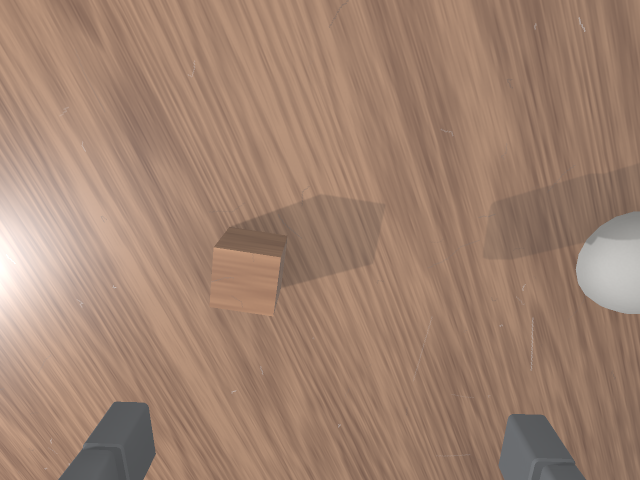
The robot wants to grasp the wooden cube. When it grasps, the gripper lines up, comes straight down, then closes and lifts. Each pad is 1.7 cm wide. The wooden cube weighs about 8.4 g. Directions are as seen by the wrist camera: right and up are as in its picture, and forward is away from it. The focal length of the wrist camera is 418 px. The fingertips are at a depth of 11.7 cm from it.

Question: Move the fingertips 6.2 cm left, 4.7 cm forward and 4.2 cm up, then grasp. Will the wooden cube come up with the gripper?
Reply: Yes
